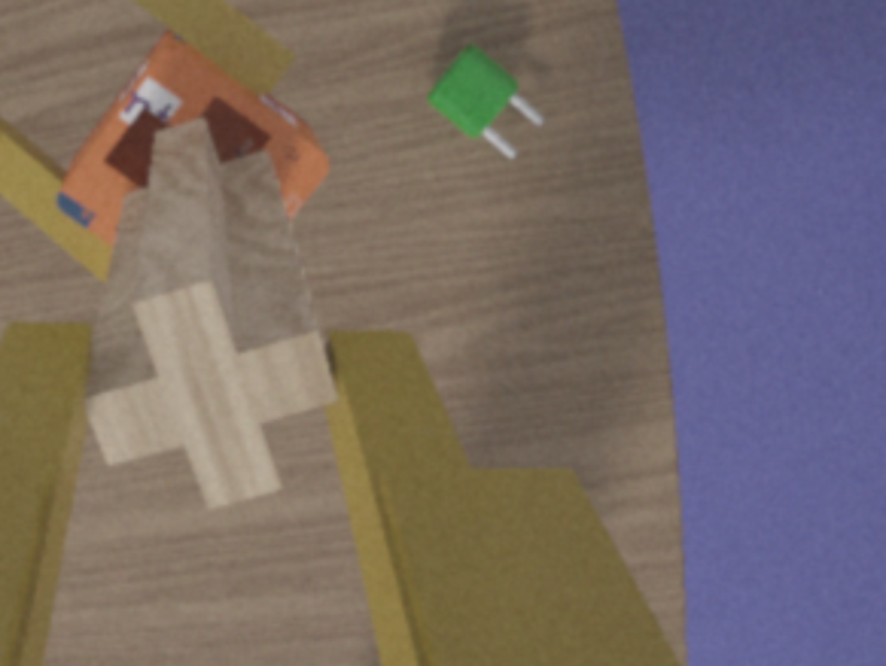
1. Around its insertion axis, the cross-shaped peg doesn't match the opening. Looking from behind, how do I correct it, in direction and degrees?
Counter-clockwise by 35.4°
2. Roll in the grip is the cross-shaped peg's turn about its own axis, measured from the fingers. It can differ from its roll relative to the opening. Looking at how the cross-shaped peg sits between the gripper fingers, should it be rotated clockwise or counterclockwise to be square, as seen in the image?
Clockwise
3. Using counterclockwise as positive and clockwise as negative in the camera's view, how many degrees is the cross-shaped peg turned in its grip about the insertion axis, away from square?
+19.5°
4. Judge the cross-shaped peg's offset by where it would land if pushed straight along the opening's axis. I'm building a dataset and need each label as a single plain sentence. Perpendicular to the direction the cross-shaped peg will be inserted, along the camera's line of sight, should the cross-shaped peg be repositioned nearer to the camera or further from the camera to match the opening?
It should be repositioned nearer to the camera.
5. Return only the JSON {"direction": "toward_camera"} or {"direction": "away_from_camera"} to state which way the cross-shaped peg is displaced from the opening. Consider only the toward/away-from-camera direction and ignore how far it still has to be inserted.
{"direction": "away_from_camera"}
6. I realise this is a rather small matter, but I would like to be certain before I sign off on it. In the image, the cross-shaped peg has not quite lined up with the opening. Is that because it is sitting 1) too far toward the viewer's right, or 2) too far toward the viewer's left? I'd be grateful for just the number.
1
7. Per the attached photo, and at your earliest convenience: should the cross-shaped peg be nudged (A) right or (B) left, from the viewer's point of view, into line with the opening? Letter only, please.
B
